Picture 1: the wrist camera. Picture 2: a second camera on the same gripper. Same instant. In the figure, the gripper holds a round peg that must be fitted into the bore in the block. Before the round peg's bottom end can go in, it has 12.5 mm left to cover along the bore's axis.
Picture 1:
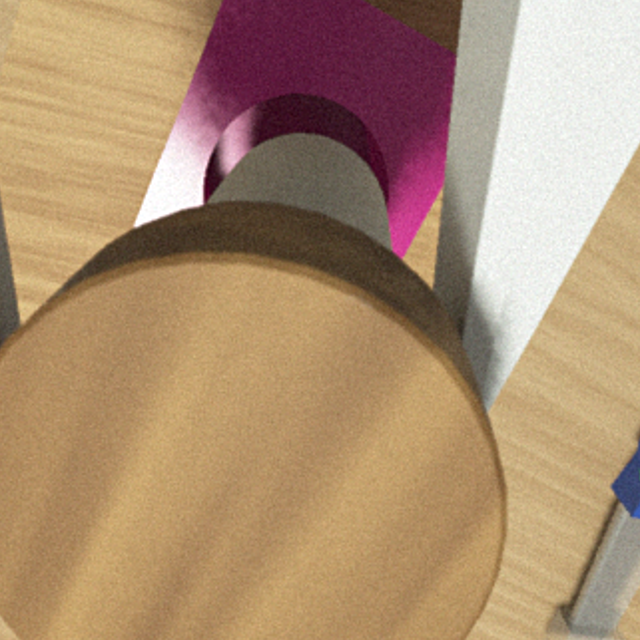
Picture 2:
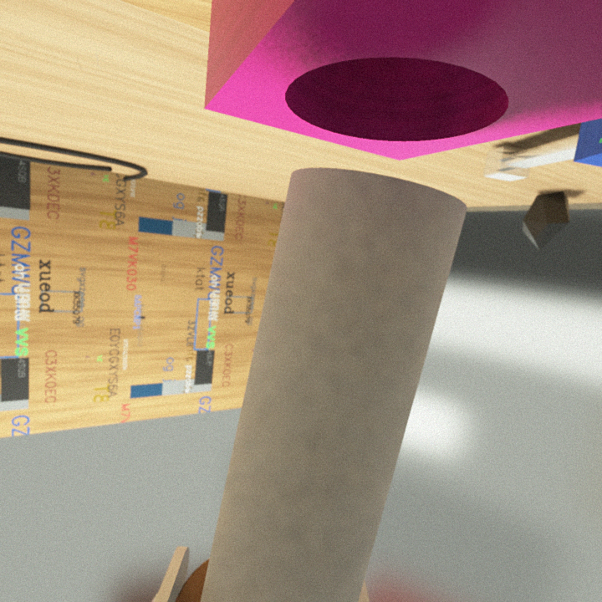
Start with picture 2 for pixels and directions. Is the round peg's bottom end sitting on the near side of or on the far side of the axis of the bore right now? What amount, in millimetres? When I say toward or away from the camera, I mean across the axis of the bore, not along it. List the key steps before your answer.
Tip at x=375, y=194, bore at x=389, y=110
Gap along the axis ≈ 12.5 mm
Pushed straight in, it lands at x=386, y=115
Its miss has a component of 5.5 px to the far side
Scale that way ≈ 2.27 px/mm
Offset = 5.5 / 2.27 = 2.4 mm
Final answer: Far side, 2.4 mm
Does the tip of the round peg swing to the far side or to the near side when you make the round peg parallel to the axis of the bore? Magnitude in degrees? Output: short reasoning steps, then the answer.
If it were straight, the round peg would be seen about 82° from end-on
It's seen about 80° from end-on
Its back end leans 82 - 80 = 2° to the near side, so its tip points to the far side
Final answer: Near side, 2°
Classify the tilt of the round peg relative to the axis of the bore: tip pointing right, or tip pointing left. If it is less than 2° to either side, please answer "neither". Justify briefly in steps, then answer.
Tip at x=375, y=194
50 mm back along its center line: x=309, y=464
If it were straight, that would be at x=337, y=466
The difference has a component of 27.1 px left
At about 5.4 px/mm, that's 27.1 / 5.4 = 5.0 mm
Its back end leans asin(5.0 / 50) = 6° that way, so its tip points right
Final answer: Right
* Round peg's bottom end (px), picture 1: x=299, y=229
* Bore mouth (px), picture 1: x=295, y=198
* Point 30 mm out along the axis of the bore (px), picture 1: x=305, y=239
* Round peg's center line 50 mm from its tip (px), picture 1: x=277, y=319
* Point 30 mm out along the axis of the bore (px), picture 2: x=362, y=298
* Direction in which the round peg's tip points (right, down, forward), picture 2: [0.22, -0.97, -0.13]
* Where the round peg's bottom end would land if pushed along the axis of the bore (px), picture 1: x=295, y=213
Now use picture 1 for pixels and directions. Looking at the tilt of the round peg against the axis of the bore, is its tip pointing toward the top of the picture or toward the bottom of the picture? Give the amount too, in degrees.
Down, 1°
